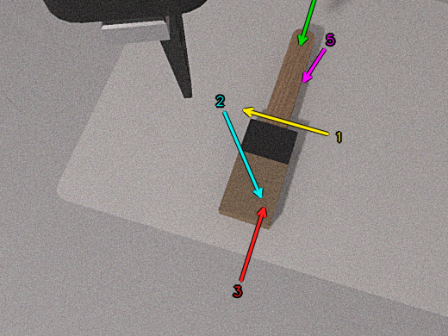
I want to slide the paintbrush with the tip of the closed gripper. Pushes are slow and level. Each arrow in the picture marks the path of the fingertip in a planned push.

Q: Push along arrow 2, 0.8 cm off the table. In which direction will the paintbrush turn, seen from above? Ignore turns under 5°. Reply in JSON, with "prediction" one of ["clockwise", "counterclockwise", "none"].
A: {"prediction": "counterclockwise"}
